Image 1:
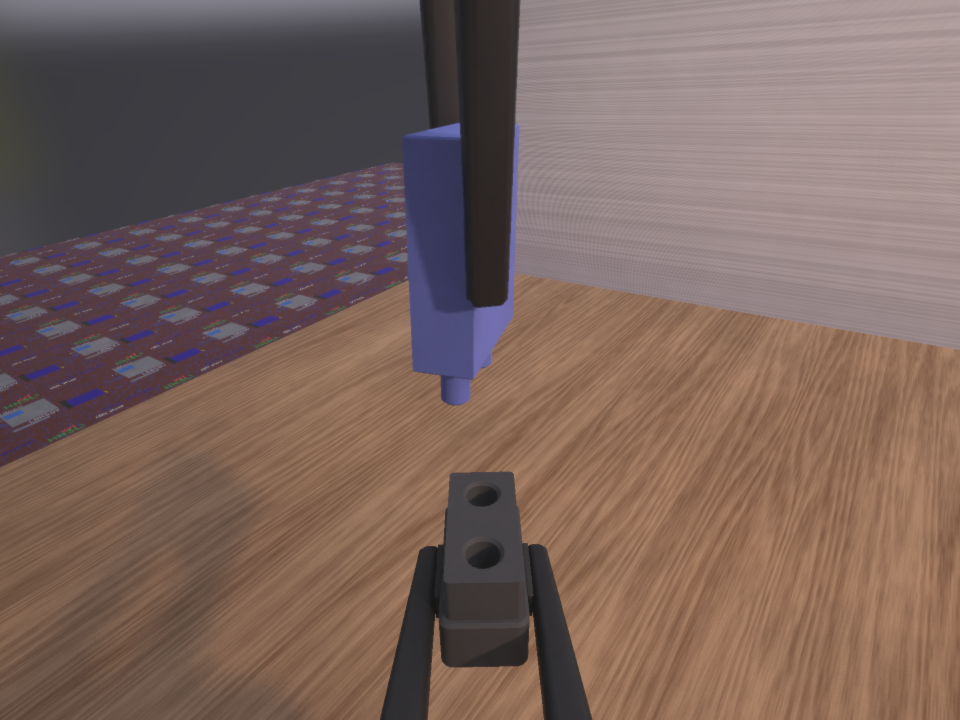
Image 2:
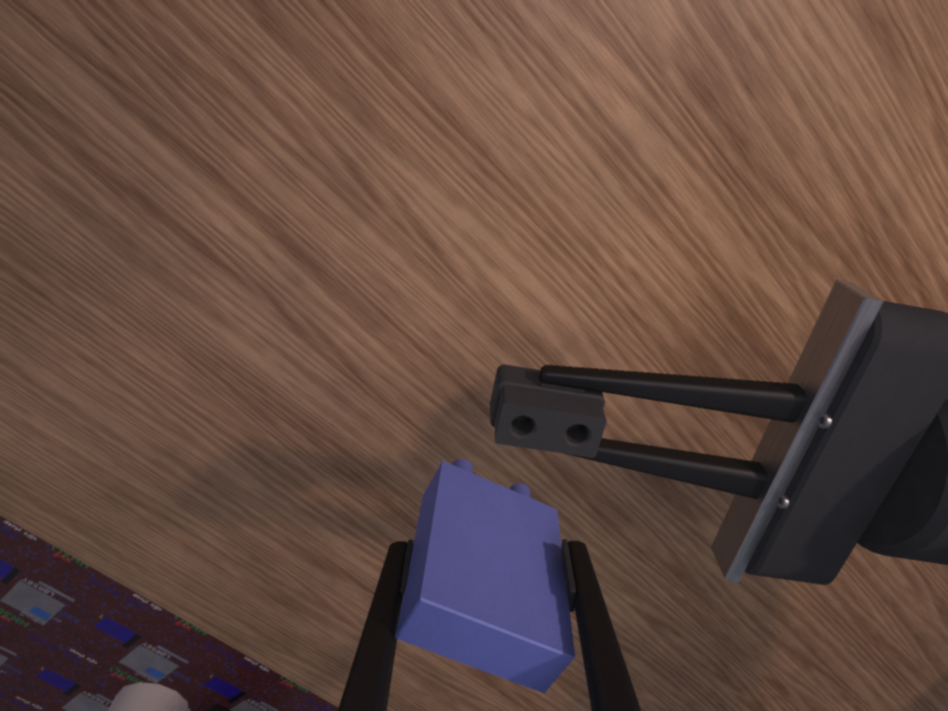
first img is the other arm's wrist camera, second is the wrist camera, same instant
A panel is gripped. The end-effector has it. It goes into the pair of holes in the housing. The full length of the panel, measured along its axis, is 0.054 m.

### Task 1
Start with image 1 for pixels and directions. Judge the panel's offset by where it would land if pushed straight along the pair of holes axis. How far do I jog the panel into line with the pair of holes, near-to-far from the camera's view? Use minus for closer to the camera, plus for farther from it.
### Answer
-19 mm

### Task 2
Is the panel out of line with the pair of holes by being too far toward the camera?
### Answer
No

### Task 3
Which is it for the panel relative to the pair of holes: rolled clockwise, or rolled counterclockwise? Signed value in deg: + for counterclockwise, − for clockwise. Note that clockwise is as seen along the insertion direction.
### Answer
-16

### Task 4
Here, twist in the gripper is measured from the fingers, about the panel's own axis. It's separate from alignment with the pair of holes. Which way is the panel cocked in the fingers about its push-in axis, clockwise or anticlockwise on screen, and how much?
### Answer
clockwise, 27°

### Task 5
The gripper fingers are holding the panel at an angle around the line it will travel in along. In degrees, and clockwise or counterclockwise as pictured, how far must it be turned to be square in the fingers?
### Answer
27 degrees, counterclockwise

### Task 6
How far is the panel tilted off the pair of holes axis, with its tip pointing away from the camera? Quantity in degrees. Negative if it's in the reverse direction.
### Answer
-2

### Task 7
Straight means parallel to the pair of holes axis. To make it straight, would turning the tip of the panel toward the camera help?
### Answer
No

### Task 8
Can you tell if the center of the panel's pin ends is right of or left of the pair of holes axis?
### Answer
Left

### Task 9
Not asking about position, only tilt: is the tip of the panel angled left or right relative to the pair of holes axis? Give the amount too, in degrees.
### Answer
Left, 1°

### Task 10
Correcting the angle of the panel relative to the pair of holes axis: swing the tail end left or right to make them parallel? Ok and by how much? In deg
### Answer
Left, 1°

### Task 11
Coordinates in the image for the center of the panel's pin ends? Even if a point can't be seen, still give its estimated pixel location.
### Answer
(467, 380)

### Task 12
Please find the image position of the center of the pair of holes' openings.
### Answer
(482, 521)

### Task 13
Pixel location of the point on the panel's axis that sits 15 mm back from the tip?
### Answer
(467, 320)

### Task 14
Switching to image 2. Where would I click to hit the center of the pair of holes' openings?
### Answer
(550, 431)

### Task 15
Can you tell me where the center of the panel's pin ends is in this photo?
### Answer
(490, 479)

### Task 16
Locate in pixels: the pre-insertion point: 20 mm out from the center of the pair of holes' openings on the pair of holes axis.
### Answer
(556, 470)

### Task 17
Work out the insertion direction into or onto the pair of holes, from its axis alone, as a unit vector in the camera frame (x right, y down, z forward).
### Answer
[0.02, -0.44, 0.90]

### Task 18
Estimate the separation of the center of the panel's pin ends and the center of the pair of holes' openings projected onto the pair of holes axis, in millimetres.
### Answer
25 mm

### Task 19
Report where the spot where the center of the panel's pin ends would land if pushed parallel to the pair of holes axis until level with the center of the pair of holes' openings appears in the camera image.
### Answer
(490, 429)

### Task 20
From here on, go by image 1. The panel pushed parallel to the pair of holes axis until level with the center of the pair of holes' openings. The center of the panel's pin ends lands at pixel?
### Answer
(470, 466)

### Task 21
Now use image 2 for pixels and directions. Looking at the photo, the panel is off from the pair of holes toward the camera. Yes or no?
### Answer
Yes

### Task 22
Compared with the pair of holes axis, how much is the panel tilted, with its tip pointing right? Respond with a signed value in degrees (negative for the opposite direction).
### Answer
1
